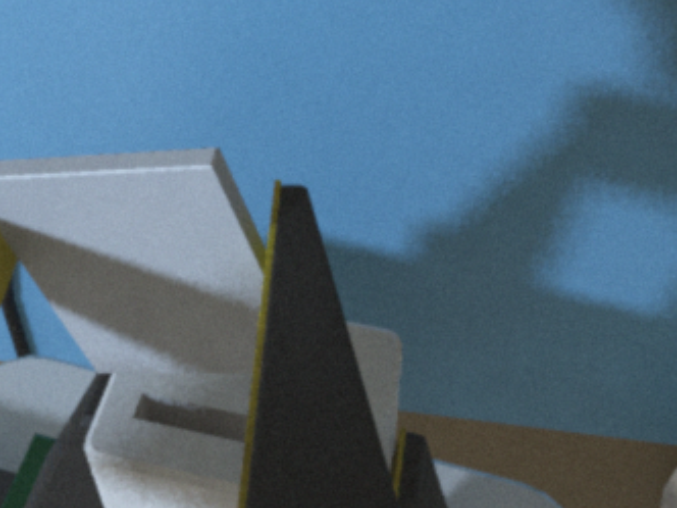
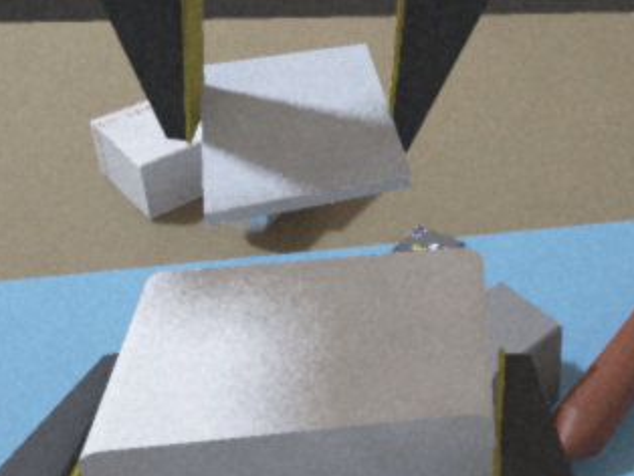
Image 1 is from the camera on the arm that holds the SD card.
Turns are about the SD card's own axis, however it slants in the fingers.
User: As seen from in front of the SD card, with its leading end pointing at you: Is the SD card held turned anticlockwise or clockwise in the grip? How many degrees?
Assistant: Anticlockwise, 7 deg
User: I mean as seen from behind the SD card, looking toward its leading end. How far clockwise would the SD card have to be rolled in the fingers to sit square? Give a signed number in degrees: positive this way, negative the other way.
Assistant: -7
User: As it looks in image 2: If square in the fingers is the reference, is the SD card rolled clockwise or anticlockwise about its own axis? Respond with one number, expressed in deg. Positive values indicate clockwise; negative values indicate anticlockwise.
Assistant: -7
